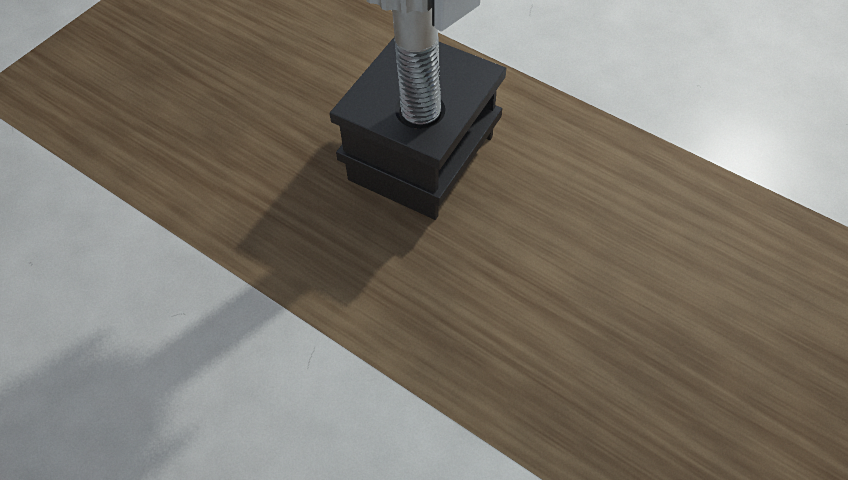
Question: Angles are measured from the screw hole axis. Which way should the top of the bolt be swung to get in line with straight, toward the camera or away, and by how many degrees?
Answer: Toward the camera, 1.8°
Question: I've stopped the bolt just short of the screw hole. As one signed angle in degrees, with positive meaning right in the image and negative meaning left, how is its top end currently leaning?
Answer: -1.6°
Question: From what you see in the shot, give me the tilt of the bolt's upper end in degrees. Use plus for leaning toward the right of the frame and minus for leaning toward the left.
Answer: -1.6°
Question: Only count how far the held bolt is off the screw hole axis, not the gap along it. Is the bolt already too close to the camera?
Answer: Yes
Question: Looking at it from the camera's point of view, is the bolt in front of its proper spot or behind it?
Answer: front
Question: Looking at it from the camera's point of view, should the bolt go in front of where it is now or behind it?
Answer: behind
